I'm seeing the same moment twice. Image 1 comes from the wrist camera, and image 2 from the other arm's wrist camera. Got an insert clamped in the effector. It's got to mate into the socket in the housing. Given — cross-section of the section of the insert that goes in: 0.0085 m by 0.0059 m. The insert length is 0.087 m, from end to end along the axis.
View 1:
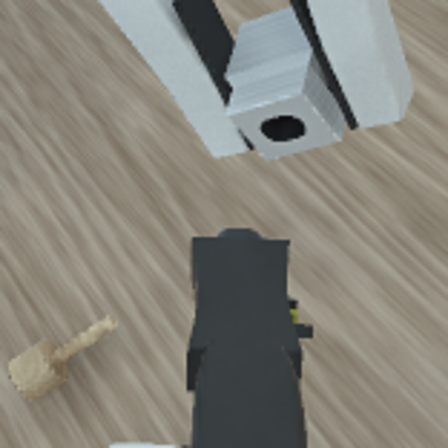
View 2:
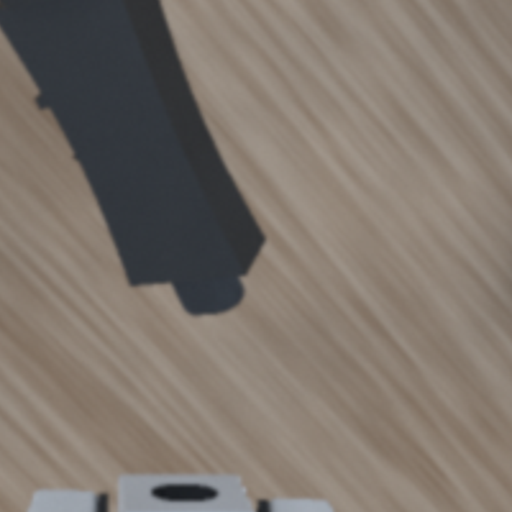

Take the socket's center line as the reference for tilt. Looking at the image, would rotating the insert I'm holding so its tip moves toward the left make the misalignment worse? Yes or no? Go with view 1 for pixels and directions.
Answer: Yes

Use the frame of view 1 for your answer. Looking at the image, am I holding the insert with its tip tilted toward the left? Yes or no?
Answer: Yes

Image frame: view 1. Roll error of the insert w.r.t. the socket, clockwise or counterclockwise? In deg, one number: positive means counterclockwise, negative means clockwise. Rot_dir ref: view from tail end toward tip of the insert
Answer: -34

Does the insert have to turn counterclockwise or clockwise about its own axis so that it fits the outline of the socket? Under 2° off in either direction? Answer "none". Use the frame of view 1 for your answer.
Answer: Counterclockwise

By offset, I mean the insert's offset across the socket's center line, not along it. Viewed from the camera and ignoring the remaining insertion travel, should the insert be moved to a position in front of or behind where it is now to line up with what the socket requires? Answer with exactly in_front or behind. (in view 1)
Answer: in_front

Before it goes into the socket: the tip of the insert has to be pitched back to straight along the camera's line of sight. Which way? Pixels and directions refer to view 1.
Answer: Toward the lens
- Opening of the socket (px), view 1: (283,128)
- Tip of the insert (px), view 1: (239,242)
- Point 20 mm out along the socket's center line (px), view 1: (260,215)
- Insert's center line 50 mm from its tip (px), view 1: (244,397)
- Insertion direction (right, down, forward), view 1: [0.22, -0.82, 0.53]
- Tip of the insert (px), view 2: (214,301)
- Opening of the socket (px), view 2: (184,492)
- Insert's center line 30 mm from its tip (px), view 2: (116,89)
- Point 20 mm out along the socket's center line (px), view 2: (190,344)
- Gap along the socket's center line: 25.7 mm
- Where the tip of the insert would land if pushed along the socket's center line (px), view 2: (206,494)
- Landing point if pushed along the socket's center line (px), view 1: (268,130)
